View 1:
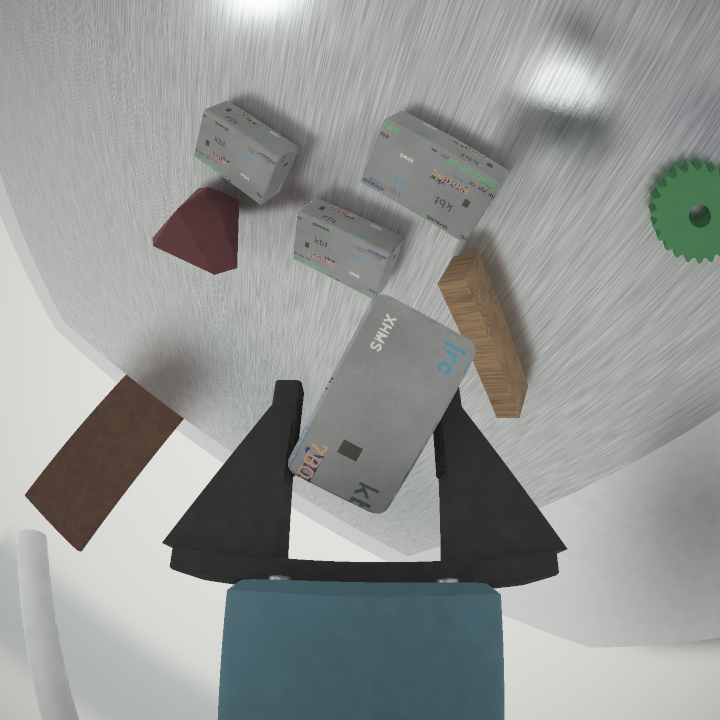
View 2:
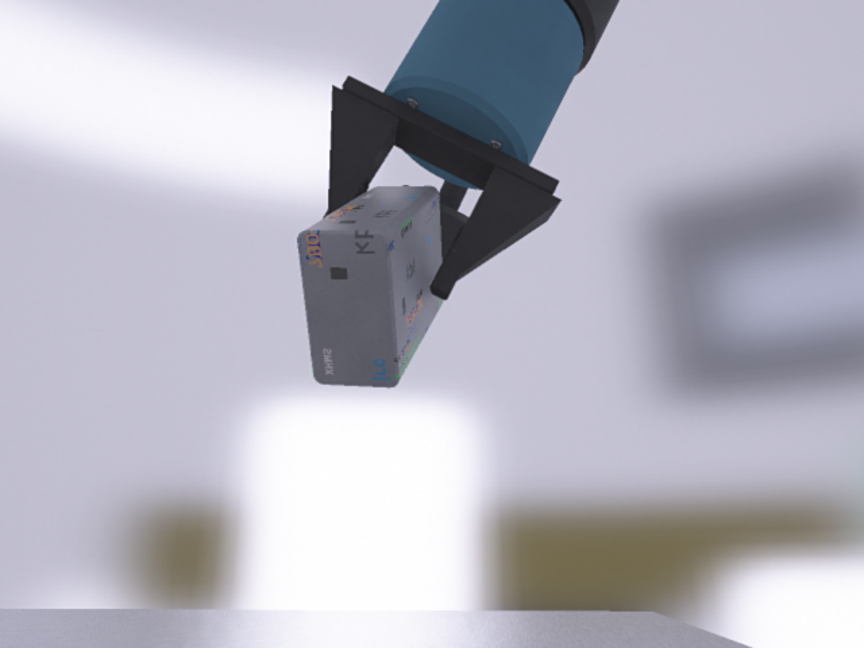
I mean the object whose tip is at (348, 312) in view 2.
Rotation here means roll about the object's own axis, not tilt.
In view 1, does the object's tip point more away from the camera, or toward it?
away
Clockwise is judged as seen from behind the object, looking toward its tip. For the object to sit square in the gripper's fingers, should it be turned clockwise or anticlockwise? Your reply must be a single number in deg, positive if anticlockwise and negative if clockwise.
27
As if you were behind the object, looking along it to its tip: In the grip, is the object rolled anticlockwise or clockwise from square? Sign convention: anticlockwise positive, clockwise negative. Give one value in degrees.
-27
